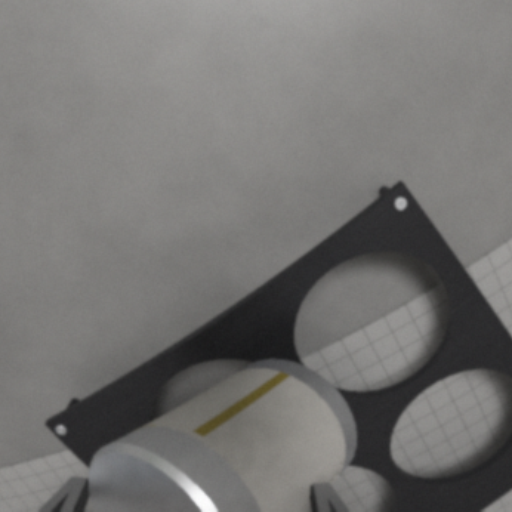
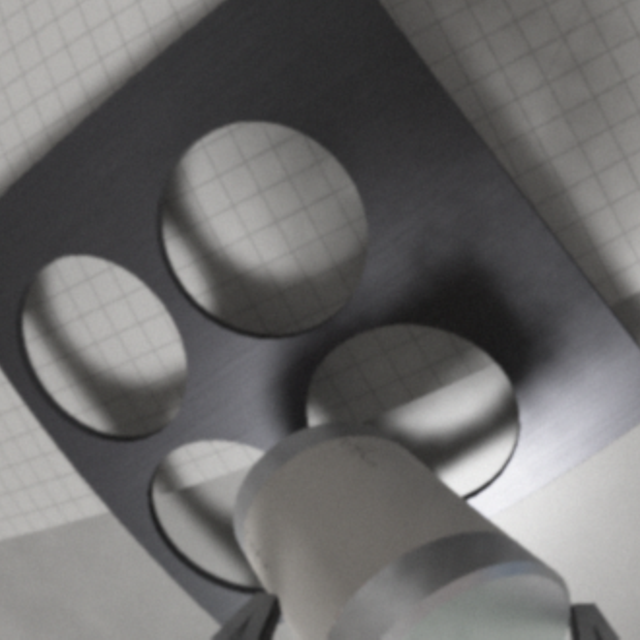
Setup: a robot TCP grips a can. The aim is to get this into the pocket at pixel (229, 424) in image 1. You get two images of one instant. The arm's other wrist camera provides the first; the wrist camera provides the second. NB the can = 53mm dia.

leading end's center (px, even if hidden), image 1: [290, 422]
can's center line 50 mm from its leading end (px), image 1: [203, 491]
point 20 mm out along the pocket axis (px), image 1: [228, 453]
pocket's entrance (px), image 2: [410, 424]
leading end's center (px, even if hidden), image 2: [323, 500]
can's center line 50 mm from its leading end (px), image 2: [418, 608]
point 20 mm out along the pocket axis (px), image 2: [404, 457]
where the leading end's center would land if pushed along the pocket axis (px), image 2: [337, 464]
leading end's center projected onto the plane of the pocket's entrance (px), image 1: [286, 393]
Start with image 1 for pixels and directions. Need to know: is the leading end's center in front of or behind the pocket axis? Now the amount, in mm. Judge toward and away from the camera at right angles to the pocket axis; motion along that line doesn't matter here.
in front, 14.2 mm
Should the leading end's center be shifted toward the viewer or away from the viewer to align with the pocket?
away
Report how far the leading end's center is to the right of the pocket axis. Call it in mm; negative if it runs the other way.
23.0
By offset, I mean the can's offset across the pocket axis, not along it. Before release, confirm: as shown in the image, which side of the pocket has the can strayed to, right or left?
Right
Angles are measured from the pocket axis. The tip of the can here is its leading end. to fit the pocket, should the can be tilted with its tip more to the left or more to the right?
left
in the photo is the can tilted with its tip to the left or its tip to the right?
right
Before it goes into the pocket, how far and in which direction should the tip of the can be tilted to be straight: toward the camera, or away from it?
5° toward the camera
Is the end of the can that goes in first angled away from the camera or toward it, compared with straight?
away
